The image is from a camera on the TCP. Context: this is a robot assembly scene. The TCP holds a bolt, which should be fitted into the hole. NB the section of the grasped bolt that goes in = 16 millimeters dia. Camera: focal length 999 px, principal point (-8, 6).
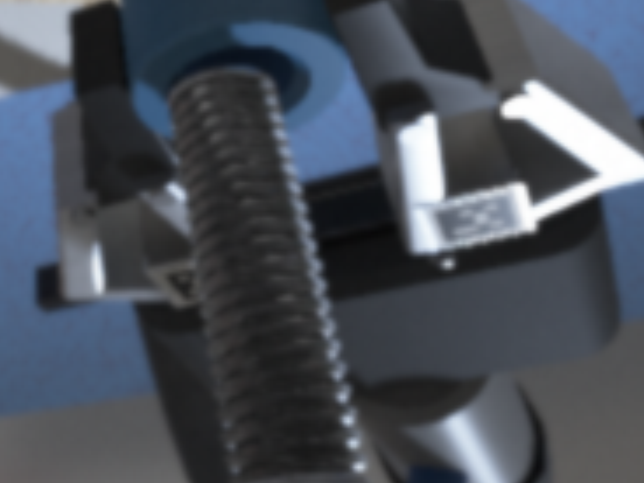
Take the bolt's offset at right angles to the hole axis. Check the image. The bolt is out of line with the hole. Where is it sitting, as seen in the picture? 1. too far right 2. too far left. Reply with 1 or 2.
2
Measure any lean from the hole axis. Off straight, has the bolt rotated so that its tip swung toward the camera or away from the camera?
Toward the camera
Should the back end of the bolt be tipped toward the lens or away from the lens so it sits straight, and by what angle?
Toward the lens, 5°
